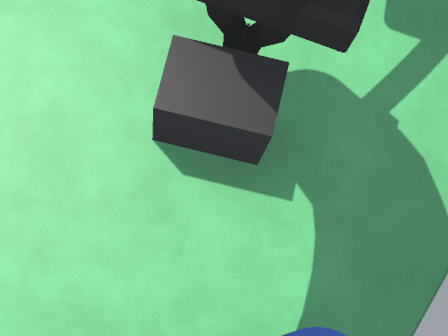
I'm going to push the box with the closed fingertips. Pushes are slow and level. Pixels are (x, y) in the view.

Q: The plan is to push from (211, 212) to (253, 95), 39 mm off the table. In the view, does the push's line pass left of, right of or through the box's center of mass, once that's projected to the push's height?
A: Right of it

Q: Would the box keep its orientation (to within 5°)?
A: No
